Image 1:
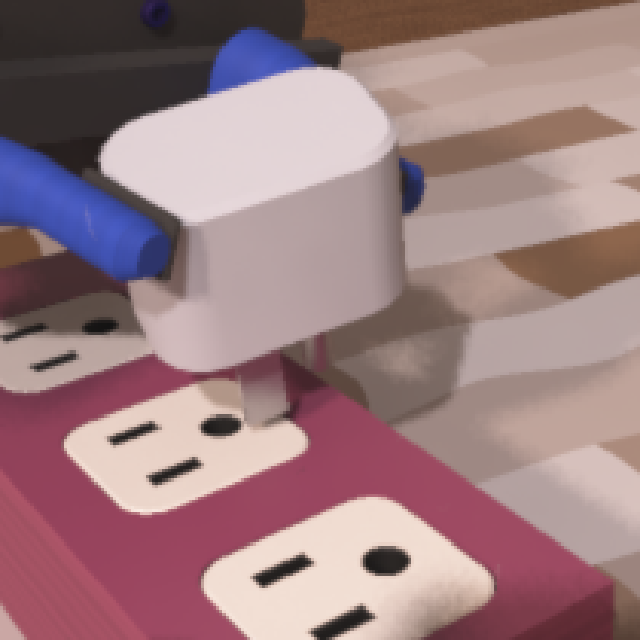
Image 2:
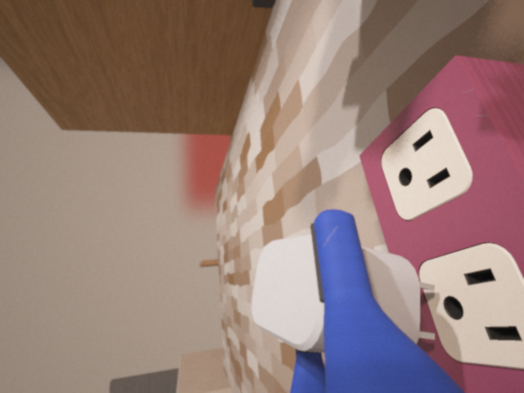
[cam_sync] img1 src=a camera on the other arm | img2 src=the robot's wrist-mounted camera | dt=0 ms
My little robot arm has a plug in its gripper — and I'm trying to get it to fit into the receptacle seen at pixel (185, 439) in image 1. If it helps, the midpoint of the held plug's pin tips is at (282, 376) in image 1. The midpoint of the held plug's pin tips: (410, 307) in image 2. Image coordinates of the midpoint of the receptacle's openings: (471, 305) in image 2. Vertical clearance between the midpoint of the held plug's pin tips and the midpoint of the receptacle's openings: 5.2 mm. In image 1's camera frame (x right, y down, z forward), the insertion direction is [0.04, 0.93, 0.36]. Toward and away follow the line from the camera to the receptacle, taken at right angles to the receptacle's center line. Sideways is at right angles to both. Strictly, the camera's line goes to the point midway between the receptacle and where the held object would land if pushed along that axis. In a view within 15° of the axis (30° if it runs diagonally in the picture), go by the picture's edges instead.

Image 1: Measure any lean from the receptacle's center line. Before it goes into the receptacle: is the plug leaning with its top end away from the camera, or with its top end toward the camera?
toward
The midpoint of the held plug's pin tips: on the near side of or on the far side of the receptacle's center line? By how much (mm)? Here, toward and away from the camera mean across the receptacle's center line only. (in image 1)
6.4 mm to the far side
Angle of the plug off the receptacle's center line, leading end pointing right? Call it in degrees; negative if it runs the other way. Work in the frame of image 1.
4
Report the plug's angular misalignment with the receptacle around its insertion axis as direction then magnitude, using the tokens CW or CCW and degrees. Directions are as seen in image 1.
CW 12
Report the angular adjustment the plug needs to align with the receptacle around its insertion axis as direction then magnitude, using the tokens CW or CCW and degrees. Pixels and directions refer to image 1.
CCW 12
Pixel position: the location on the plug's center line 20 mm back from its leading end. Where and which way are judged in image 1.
(268, 275)
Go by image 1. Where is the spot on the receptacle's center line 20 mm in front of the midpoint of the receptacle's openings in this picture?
(173, 314)
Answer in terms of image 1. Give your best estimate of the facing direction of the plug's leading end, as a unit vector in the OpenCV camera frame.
[0.07, 0.79, 0.61]
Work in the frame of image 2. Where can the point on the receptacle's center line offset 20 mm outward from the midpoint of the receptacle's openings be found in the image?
(405, 316)
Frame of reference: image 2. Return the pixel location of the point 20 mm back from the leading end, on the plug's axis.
(357, 298)
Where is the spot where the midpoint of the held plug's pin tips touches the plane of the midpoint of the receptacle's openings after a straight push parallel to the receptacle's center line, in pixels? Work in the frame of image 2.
(424, 305)
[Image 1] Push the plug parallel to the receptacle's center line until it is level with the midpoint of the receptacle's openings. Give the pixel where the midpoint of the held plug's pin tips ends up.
(284, 406)
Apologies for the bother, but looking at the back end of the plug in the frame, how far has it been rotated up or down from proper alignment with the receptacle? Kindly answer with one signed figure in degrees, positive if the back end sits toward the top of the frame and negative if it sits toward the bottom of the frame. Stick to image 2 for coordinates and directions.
+12°
